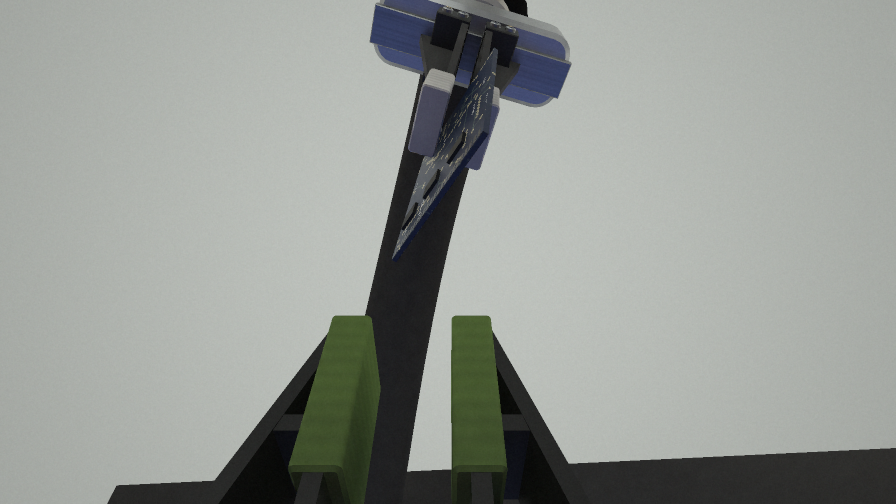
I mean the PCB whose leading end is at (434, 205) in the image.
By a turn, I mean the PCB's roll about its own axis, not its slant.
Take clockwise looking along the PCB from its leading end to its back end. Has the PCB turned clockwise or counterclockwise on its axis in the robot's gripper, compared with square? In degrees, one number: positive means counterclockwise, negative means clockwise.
-16

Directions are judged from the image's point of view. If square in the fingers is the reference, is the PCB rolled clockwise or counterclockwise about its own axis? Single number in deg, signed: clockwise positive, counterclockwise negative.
16

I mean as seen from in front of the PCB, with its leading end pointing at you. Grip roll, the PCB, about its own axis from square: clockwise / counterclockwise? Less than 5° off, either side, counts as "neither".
clockwise
